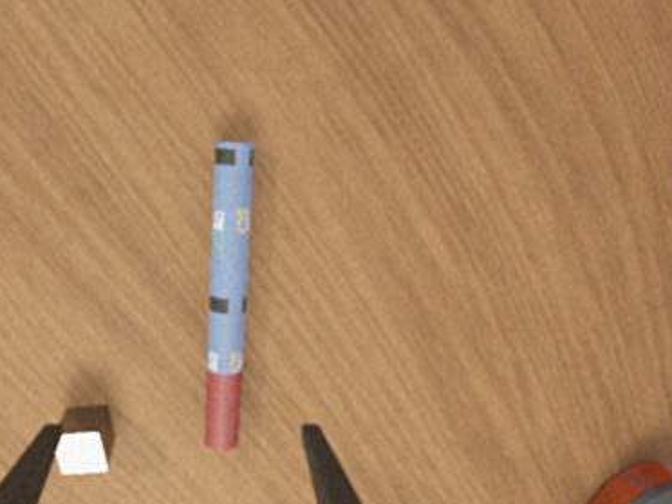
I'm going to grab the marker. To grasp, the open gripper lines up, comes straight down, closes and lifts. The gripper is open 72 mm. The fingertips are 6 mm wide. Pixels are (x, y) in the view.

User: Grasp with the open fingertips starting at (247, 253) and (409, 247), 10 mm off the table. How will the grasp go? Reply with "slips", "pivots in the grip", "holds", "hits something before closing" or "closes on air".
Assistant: hits something before closing
